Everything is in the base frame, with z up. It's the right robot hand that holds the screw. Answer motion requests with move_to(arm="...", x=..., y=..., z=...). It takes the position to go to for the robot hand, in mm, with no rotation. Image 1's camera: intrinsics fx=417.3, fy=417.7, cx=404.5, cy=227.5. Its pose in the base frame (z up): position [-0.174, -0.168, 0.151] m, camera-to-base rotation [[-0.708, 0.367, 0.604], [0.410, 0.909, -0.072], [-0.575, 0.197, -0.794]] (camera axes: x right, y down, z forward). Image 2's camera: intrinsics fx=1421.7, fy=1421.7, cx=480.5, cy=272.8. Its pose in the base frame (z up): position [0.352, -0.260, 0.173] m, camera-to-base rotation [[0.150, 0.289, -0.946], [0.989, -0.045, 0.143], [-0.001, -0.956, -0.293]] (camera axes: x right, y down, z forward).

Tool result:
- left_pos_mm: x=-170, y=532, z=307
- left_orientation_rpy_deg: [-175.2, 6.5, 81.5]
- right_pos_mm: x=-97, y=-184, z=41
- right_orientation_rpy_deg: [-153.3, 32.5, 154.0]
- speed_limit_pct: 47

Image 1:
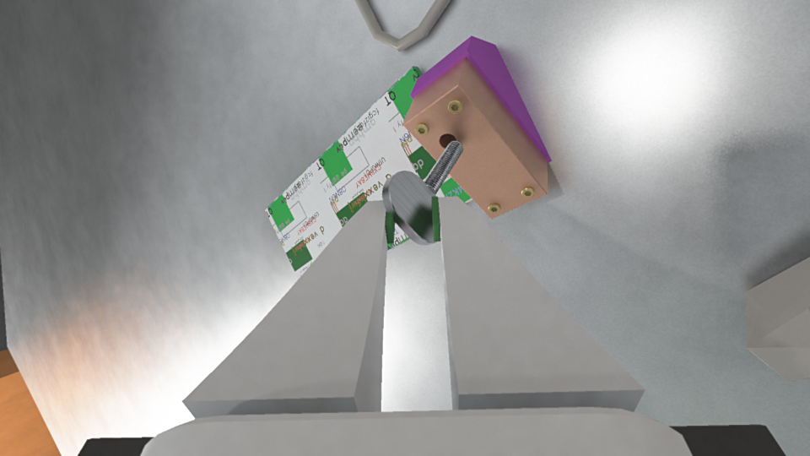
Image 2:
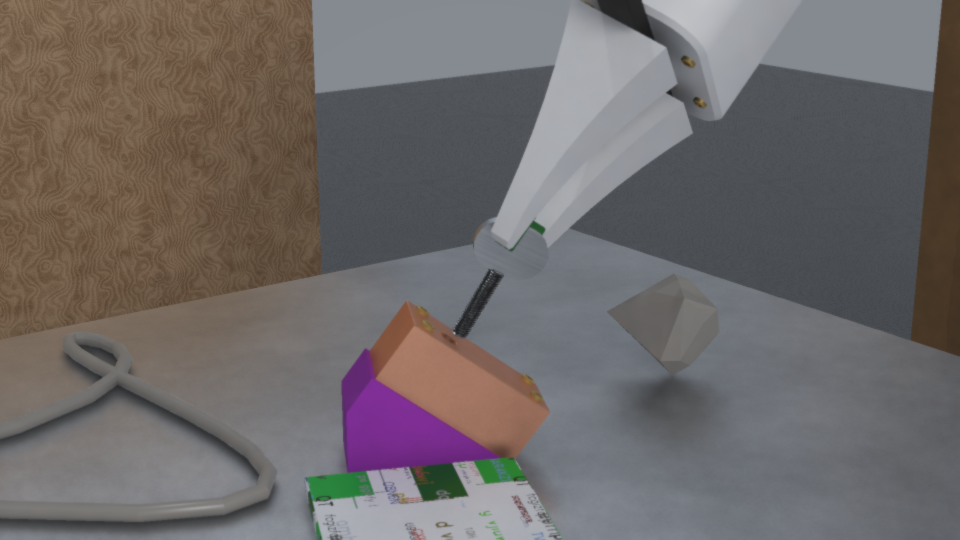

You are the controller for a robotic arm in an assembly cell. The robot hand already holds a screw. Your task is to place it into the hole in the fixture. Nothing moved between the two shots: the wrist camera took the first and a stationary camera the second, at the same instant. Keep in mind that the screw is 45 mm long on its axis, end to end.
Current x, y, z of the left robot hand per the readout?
x=-170, y=532, z=307
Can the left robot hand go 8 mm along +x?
move_to(arm="left", x=-162, y=532, z=307)
